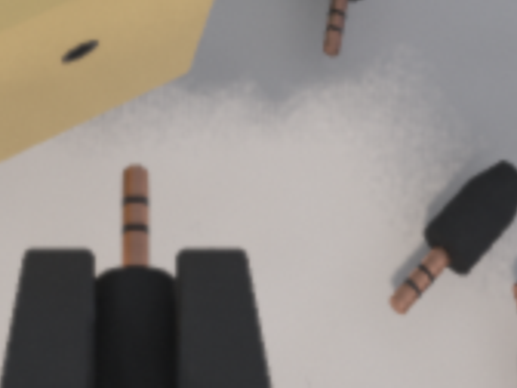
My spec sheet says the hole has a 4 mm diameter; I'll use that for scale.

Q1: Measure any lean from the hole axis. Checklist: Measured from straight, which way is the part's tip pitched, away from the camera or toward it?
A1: The tip is pitched 15° away from the camera.
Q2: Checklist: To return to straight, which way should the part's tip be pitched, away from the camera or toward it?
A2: The tip should be pitched 15° toward the camera.
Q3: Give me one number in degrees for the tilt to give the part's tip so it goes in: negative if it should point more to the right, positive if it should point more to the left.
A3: +24°
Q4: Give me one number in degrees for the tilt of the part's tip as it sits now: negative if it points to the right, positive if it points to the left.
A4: -24°
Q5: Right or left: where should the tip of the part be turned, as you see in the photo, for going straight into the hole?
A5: left
